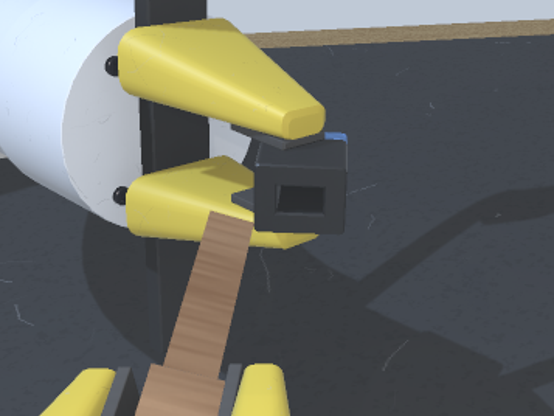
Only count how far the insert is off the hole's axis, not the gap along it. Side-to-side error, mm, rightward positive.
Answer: -13.5 mm

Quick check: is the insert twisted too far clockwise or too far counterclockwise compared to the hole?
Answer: clockwise

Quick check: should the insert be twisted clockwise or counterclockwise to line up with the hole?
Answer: counterclockwise

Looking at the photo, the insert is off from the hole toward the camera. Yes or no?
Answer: No

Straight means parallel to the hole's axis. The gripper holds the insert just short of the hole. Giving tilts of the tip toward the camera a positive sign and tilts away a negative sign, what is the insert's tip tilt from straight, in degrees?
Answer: +13°

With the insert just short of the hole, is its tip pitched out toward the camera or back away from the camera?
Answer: Out toward the camera

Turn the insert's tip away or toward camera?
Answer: away
